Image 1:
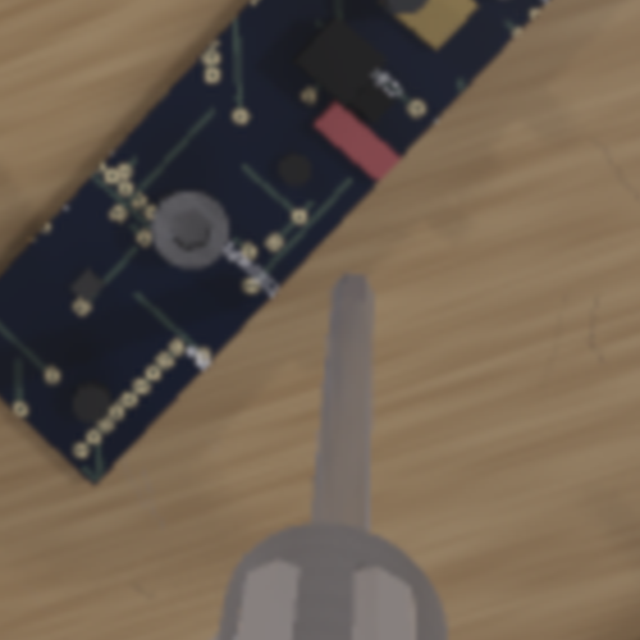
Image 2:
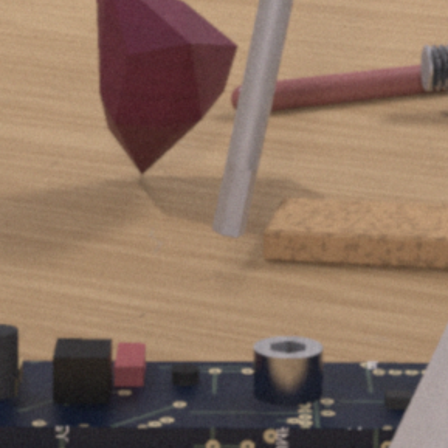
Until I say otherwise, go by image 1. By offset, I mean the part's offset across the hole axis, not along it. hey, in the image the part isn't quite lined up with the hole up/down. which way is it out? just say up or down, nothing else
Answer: down

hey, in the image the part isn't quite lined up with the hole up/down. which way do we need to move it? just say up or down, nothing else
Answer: up

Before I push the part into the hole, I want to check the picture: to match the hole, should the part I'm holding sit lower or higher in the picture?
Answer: higher

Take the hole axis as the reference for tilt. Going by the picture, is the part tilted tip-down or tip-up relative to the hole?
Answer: tip-up

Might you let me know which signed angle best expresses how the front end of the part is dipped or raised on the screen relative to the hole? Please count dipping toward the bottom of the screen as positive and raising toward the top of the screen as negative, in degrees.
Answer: -9°

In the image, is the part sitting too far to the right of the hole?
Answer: Yes

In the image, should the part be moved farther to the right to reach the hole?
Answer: No

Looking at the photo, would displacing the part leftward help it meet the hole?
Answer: Yes

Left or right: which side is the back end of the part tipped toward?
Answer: Left
